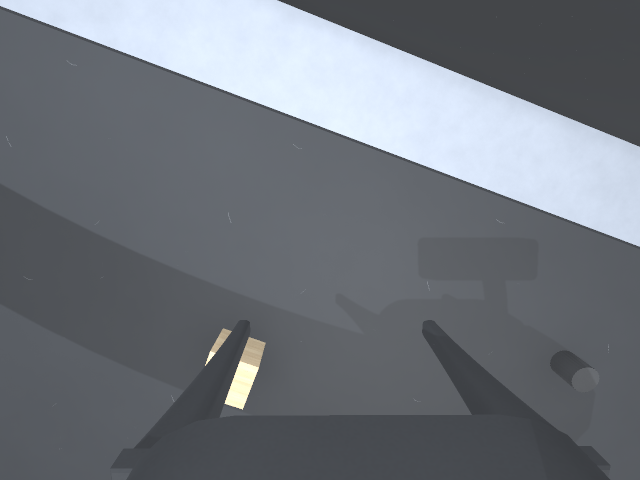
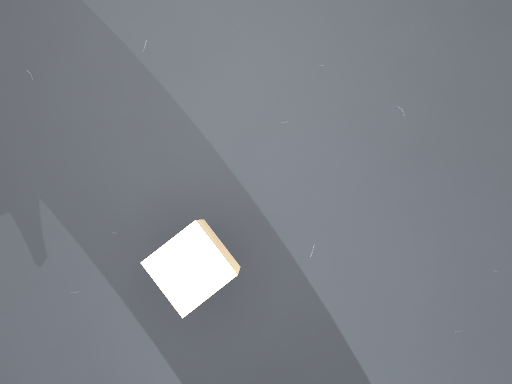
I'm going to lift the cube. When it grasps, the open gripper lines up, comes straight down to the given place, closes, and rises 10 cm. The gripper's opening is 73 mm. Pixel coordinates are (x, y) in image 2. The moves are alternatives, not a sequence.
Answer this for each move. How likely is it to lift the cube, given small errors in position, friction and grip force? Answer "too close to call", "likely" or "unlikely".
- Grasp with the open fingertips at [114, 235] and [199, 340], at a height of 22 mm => unlikely
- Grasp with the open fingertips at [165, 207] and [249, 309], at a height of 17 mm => likely
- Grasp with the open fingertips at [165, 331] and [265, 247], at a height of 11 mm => too close to call
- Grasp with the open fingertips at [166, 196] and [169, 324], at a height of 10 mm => unlikely
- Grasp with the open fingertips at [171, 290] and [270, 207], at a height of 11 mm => likely
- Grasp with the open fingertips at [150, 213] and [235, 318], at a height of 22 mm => likely
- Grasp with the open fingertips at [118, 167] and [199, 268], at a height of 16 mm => unlikely
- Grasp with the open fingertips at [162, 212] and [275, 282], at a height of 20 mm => unlikely
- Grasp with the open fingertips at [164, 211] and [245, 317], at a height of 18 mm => likely
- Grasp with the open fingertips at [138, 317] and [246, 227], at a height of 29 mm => likely
